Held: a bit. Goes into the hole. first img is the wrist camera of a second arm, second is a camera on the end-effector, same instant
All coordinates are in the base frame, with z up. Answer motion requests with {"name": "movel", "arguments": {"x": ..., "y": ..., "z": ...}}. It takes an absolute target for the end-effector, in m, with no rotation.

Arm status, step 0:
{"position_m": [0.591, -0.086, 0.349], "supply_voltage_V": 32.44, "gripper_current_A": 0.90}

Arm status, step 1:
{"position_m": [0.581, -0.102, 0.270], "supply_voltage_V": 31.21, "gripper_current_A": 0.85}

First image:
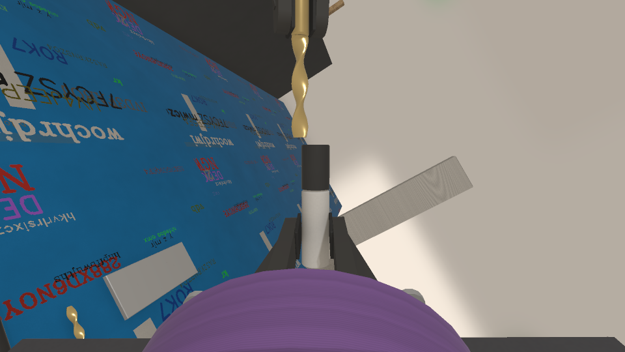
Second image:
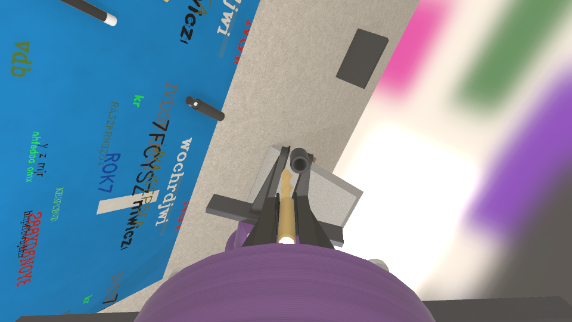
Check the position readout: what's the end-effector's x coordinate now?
0.581
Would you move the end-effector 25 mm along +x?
{"name": "movel", "arguments": {"x": 0.606, "y": -0.102, "z": 0.270}}
